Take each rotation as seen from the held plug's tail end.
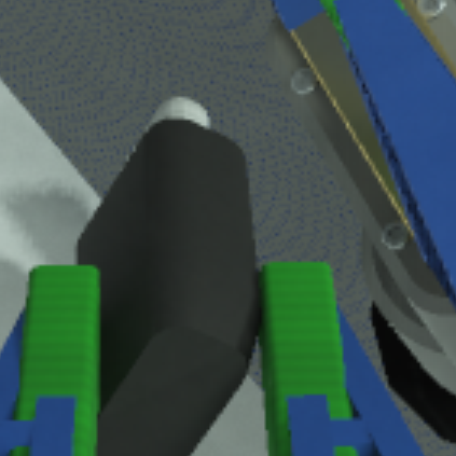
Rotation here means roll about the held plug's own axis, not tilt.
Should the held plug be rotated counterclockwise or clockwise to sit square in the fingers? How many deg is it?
Counterclockwise, 30°
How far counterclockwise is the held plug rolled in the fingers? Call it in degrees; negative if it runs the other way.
-30
